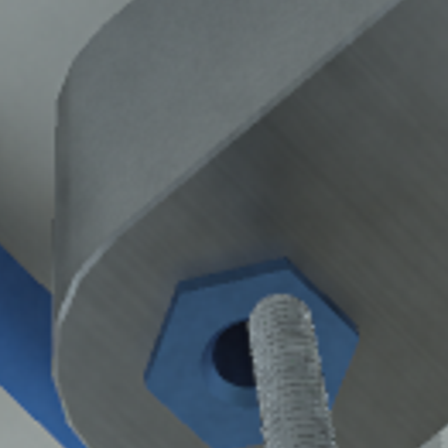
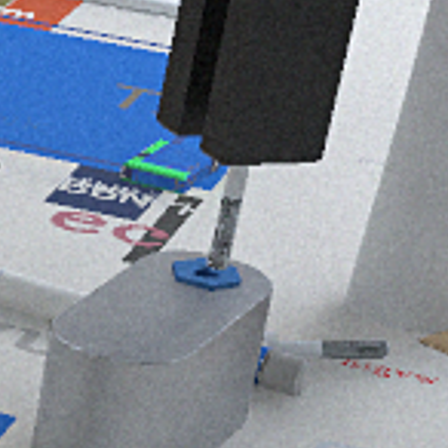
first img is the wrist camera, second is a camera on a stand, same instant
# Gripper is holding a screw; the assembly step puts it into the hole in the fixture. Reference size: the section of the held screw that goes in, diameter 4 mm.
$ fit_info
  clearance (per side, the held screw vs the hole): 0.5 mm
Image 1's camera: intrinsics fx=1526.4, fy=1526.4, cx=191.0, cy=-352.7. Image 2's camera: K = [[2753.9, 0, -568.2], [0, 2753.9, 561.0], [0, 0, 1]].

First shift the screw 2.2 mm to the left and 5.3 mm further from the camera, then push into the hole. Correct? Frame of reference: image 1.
Yes. It's already straight, so go ahead.
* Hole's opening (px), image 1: (252, 362)
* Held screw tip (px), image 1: (279, 320)
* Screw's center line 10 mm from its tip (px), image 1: (299, 441)
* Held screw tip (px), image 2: (217, 266)
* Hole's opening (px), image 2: (206, 271)
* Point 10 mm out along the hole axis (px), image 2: (216, 222)
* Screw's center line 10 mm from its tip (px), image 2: (228, 216)
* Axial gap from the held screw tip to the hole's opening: 3.4 mm
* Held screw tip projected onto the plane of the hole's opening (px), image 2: (214, 282)
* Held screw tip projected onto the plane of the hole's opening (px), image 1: (272, 285)

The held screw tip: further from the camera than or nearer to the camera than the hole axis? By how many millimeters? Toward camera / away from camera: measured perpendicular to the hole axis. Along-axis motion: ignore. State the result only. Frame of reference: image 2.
5.4 mm nearer

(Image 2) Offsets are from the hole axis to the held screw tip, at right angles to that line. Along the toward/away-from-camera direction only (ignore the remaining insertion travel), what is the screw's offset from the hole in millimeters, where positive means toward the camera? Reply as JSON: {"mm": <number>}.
{"mm": 5.4}
